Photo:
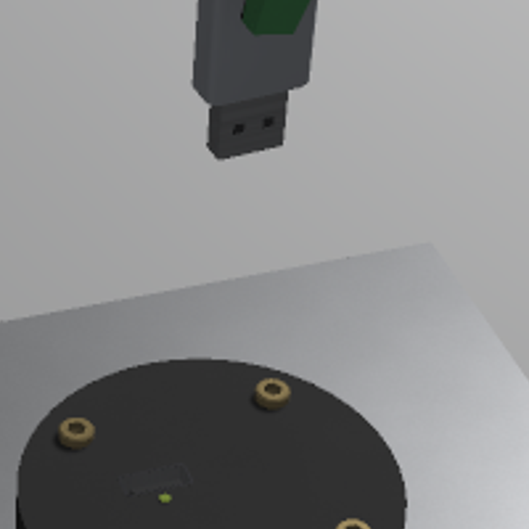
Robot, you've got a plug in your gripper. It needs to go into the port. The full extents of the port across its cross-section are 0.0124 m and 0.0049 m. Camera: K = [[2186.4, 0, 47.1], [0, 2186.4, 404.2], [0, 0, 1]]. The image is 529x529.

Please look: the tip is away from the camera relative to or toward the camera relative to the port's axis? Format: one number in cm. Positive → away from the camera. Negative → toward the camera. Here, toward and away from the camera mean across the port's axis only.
+0.69

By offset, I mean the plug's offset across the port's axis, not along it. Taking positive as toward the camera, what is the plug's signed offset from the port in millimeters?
-6.9 mm

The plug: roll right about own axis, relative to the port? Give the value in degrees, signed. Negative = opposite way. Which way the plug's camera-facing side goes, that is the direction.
+5

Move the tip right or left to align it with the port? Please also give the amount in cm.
left, 1.10 cm

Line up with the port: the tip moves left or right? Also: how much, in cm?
left, 1.10 cm

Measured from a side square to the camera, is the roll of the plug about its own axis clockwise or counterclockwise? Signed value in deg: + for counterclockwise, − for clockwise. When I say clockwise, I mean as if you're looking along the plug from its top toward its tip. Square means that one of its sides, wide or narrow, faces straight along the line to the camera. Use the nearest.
+29

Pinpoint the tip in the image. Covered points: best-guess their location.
[244, 146]

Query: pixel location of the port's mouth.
[155, 480]

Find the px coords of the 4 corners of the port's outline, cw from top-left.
[119, 477], [182, 464], [191, 482], [127, 495]

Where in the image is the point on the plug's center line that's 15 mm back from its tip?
[251, 69]

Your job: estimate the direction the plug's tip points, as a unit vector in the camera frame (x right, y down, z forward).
[-0.01, 0.74, 0.67]

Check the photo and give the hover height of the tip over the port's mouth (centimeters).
7.08 cm

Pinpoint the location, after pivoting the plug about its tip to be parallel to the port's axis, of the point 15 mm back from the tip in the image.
[251, 69]

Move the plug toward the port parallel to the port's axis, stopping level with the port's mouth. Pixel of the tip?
[216, 458]
